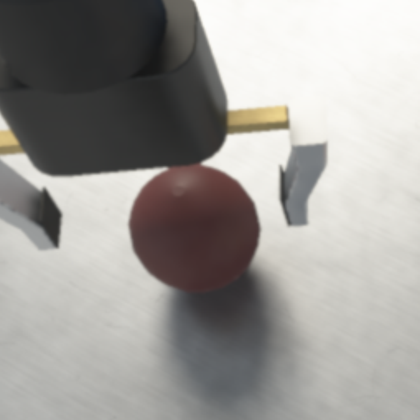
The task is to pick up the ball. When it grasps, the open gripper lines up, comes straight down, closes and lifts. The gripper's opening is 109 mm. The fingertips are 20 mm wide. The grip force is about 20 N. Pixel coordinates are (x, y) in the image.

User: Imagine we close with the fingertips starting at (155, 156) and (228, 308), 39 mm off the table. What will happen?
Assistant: It's held firmly, and lifts cleanly.
